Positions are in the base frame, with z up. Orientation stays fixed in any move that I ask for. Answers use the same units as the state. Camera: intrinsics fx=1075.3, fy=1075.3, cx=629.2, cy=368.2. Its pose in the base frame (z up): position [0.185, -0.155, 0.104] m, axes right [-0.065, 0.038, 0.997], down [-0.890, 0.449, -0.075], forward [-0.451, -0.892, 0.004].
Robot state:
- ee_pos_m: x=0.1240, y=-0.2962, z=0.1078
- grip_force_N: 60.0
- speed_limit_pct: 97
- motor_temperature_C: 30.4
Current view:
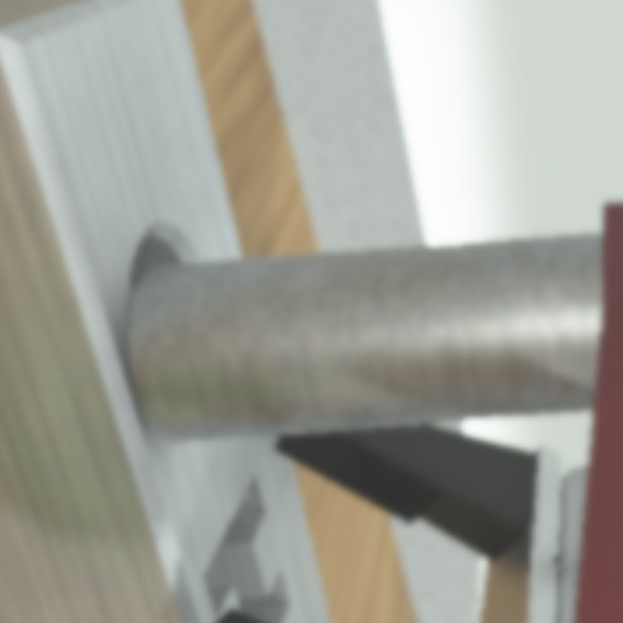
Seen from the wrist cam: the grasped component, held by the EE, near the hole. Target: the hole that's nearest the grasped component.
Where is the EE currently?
x=0.1240, y=-0.2962, z=0.1078
